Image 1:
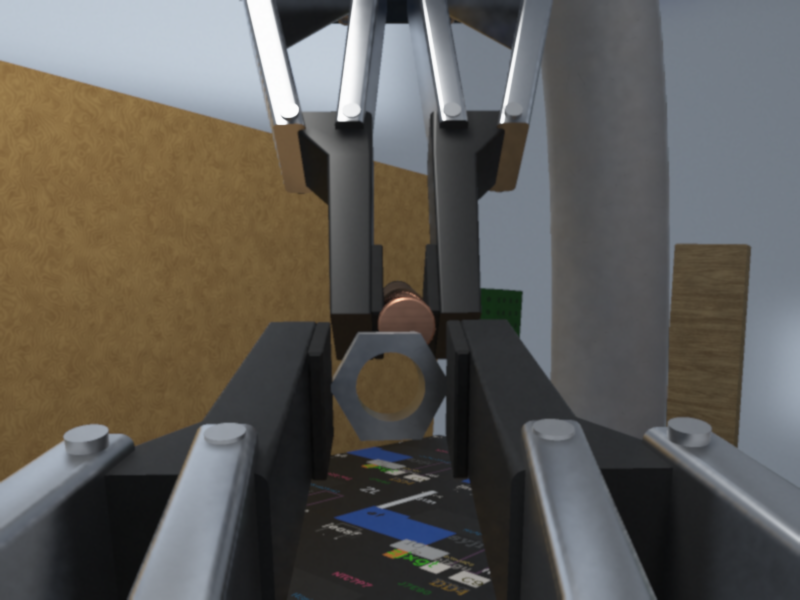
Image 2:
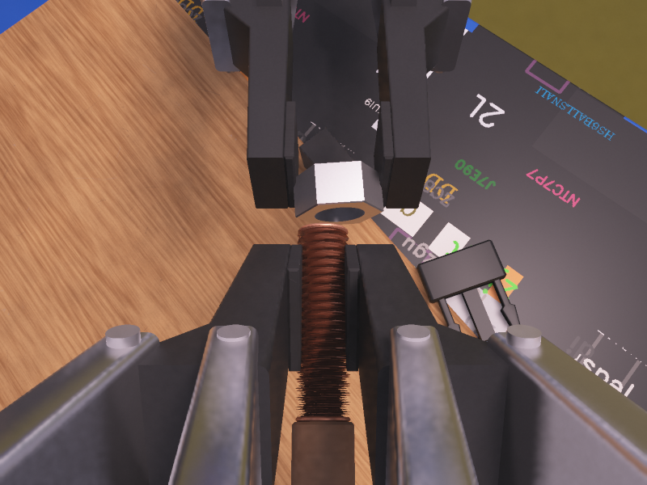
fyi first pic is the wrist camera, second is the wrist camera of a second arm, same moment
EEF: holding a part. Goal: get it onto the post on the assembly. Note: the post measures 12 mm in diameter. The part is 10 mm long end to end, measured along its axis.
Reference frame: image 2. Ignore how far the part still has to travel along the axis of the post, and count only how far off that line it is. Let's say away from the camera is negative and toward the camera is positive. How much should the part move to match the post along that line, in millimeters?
+10 mm
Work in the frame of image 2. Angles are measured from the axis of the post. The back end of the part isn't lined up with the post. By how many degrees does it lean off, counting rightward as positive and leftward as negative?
-3.9°
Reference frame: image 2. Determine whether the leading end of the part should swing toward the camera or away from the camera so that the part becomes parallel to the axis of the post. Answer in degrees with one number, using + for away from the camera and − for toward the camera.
-3.2
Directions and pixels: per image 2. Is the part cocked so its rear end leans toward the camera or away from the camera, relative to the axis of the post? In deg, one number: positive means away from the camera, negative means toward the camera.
-3.2
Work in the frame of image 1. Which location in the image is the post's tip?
[406, 326]
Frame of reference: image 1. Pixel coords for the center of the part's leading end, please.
[387, 381]
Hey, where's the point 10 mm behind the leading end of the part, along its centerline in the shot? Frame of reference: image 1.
[390, 386]
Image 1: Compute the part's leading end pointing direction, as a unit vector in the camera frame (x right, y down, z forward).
[-0.08, 0.01, 1.00]
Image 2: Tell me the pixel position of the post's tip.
[323, 230]
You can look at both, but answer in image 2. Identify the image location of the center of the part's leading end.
[339, 214]
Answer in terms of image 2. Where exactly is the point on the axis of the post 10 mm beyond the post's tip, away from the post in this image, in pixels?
[323, 189]
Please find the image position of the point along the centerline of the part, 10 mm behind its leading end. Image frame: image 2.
[336, 177]
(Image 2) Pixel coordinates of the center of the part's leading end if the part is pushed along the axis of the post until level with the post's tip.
[339, 243]
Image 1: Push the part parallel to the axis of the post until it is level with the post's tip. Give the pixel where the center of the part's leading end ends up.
[387, 375]
